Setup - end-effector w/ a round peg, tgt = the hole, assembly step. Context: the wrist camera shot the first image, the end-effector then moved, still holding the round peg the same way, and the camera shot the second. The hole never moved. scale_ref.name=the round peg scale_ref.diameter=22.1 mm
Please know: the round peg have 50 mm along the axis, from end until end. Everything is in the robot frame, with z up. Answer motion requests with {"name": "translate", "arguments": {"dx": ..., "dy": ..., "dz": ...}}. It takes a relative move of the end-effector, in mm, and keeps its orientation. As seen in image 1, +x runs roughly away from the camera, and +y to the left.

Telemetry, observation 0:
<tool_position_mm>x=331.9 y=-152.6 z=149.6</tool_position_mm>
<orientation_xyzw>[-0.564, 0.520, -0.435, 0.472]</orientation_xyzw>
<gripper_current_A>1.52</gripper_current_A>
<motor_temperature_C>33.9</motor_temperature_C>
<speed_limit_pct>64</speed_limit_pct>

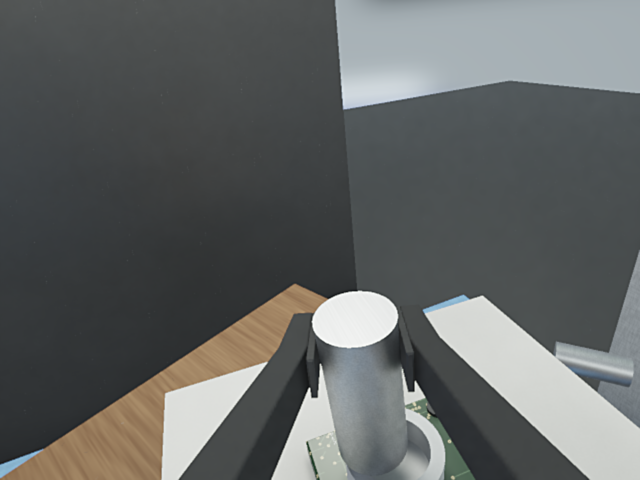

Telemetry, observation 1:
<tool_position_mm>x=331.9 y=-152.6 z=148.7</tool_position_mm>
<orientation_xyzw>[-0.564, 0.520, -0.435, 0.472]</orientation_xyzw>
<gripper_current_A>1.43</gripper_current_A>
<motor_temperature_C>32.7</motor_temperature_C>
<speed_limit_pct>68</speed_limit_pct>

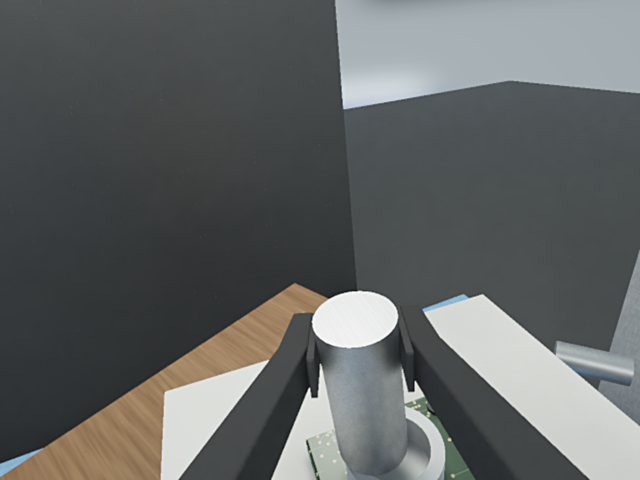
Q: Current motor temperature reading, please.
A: 32.7 C
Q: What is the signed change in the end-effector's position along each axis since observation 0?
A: x=0.0 y=0.0 z=-0.9
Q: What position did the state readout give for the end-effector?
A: x=331.9 y=-152.6 z=148.7
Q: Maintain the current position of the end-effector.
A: {"name": "translate", "arguments": {"dx": 0.0, "dy": 0.0, "dz": 0.0}}
